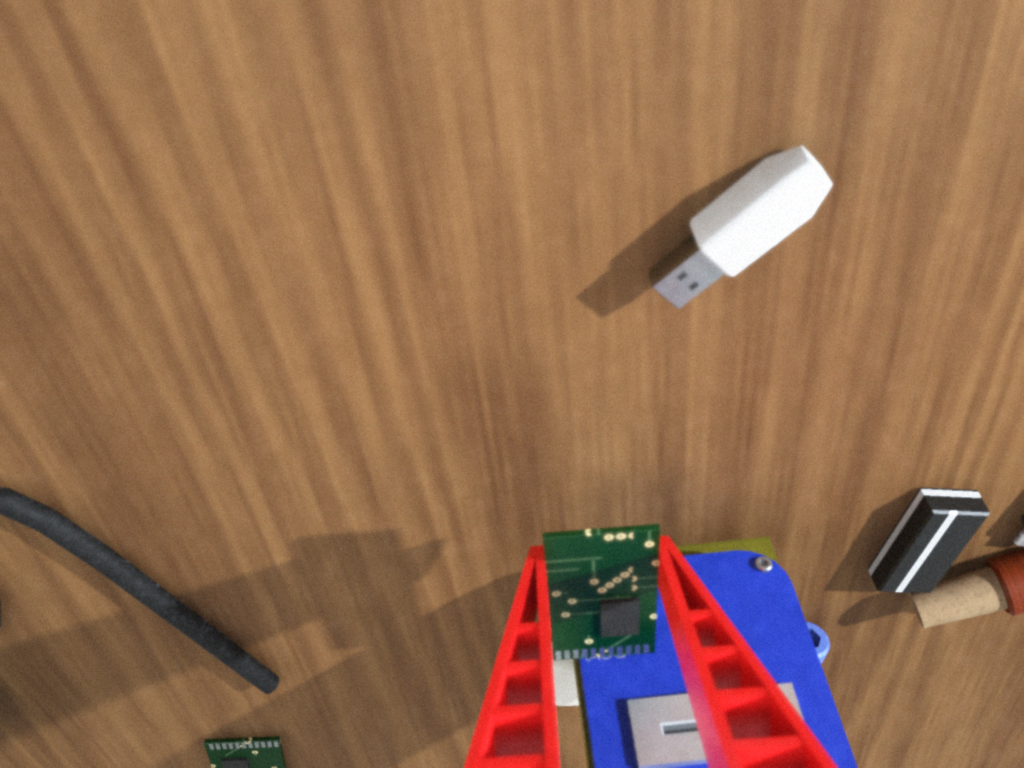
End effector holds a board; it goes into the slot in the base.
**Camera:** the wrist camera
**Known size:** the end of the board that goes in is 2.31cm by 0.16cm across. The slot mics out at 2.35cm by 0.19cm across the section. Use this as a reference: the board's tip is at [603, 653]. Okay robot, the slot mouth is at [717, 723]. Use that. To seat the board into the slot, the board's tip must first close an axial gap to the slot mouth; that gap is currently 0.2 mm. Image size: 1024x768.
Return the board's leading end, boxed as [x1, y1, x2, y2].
[553, 647, 654, 660]

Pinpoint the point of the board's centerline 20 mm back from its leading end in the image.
[602, 603]

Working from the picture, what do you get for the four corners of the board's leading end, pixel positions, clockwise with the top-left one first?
[553, 654], [653, 647], [654, 653], [553, 660]

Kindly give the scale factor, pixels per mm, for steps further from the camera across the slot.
4.4

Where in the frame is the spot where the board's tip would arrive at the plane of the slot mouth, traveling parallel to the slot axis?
[603, 654]

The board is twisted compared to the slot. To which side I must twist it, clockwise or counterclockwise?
Counterclockwise

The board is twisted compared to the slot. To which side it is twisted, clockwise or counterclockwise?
Clockwise

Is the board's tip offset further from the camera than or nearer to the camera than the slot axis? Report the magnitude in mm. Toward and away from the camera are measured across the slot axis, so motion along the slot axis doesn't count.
13.5 mm further

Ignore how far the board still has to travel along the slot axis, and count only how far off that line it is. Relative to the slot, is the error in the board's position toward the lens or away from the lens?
Away from the lens

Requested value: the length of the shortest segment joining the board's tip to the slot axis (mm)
29.0
